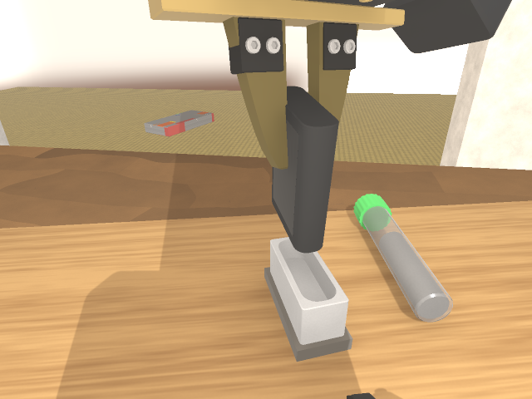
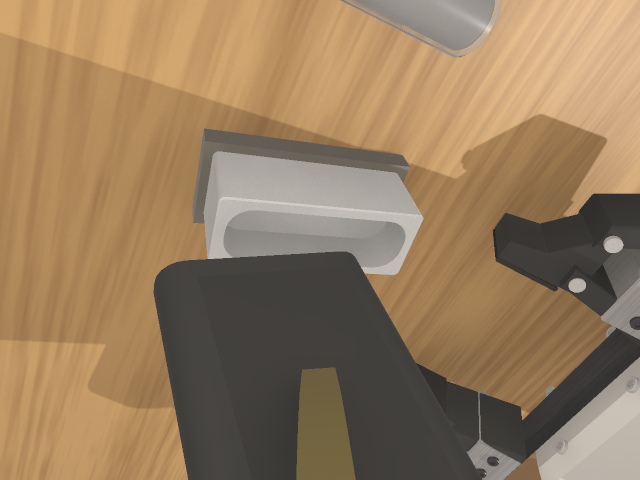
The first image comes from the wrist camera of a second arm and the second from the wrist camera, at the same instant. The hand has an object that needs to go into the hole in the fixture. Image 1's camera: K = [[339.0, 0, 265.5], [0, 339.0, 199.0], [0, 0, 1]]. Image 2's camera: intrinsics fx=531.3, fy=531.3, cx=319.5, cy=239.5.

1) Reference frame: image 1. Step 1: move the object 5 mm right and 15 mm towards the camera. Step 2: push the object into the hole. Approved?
Not yet. Swing the object's tail end 9° away from the camera, pivoting on its leading end. Then make that move, and push it straight in.

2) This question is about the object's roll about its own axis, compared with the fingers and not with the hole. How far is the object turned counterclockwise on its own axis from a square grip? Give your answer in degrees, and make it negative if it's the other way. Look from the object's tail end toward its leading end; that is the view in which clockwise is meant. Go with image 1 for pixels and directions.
-15
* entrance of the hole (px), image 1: (304, 266)
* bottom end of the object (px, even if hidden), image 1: (295, 221)
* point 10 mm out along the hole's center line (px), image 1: (305, 248)
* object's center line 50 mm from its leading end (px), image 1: (301, 123)
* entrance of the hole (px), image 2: (318, 241)
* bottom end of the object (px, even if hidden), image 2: (261, 277)
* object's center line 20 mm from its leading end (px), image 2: (290, 353)
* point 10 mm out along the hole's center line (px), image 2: (327, 268)
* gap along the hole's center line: 14 mm
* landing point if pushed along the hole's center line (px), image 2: (253, 234)
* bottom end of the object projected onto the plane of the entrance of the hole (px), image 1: (294, 246)

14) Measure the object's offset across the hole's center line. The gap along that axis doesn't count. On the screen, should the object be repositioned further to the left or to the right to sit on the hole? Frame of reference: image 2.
It should be repositioned further to the right.
